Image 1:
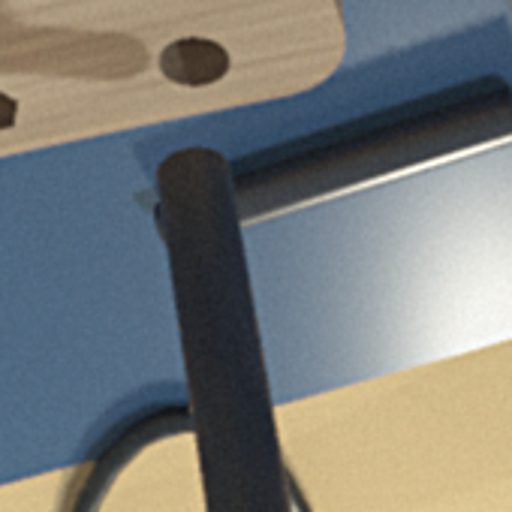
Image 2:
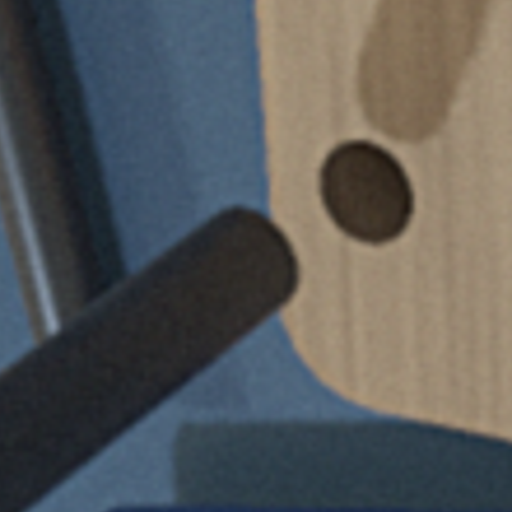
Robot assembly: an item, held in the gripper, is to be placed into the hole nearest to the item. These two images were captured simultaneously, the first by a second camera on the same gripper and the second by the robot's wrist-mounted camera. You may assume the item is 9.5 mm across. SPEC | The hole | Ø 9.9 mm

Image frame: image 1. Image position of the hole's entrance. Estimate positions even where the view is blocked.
[194, 62]
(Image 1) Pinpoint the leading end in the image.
[192, 171]
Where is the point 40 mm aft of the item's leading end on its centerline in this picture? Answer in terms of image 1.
[237, 441]
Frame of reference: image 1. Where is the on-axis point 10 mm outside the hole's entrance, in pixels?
[193, 116]
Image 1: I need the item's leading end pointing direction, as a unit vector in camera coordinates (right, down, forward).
[-0.14, -0.83, 0.55]
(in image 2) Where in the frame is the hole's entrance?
[365, 192]
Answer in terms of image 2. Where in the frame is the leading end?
[251, 258]
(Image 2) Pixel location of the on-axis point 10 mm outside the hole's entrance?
[309, 225]
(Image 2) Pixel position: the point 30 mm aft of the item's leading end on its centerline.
[30, 428]
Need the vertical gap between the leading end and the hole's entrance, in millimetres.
19.3 mm
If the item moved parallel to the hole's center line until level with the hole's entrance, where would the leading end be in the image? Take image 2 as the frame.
[365, 191]
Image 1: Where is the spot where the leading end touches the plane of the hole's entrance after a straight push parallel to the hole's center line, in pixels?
[194, 62]
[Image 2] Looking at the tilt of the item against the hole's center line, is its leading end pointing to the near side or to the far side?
near side
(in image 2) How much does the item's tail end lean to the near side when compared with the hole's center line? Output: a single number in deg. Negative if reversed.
-6
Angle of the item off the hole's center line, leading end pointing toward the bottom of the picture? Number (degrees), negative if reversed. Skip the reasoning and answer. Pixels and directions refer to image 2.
-5
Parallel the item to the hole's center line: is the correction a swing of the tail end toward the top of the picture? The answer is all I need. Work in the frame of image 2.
yes
